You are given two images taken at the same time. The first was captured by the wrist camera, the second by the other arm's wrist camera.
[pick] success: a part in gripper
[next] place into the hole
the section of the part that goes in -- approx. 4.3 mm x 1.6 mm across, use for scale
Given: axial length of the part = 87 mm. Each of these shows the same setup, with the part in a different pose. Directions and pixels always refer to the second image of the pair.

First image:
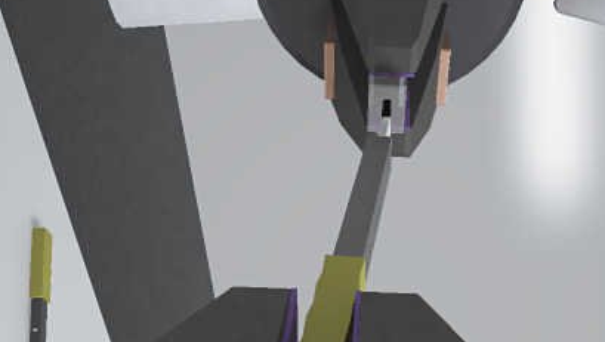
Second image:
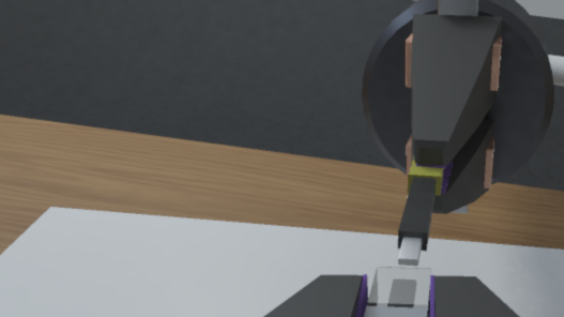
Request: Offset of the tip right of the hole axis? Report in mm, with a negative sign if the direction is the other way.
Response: 0.0
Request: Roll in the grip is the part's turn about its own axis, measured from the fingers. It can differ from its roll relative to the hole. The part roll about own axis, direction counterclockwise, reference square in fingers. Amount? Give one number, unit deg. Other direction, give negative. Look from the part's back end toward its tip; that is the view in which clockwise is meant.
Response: +2.1
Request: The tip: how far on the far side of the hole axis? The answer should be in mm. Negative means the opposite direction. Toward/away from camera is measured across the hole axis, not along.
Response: 0.0
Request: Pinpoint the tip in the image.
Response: [408, 262]

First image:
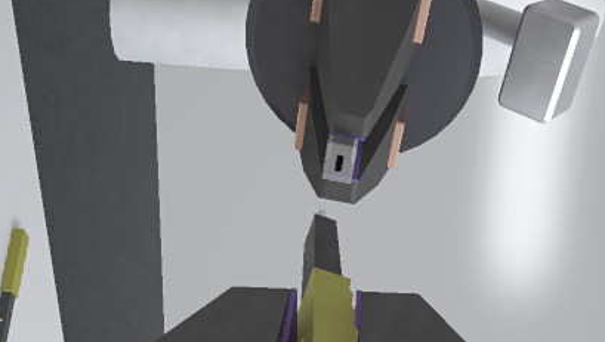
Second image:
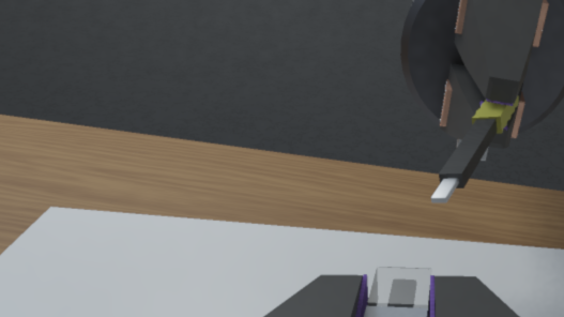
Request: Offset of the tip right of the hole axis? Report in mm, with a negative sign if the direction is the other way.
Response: +5.0
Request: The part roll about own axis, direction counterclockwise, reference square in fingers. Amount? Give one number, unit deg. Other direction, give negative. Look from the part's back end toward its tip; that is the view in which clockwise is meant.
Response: -17.2
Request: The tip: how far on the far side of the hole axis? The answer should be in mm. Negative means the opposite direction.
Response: +1.0
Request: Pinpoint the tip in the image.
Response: [438, 200]
